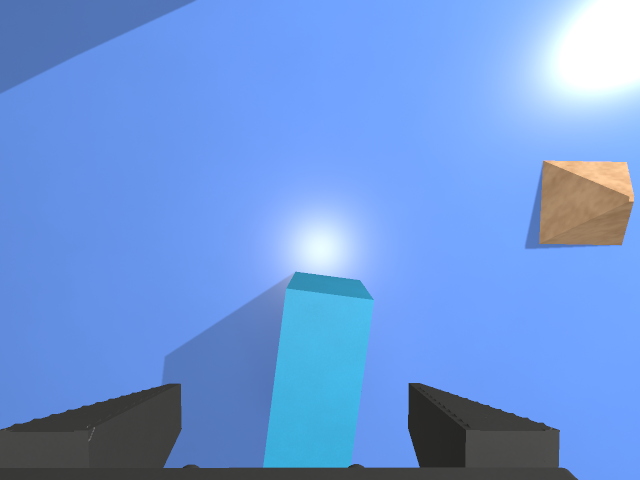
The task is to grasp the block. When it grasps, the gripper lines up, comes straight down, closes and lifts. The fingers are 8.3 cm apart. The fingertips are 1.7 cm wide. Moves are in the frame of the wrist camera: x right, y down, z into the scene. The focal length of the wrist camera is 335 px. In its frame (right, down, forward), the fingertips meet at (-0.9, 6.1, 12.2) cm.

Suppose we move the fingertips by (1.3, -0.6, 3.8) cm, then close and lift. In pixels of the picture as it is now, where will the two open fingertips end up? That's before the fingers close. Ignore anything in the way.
(241, 354) and (415, 354)

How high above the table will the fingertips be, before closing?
6.6 cm

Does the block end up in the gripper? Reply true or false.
false

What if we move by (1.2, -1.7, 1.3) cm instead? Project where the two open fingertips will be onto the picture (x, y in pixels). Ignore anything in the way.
(224, 348) and (429, 347)
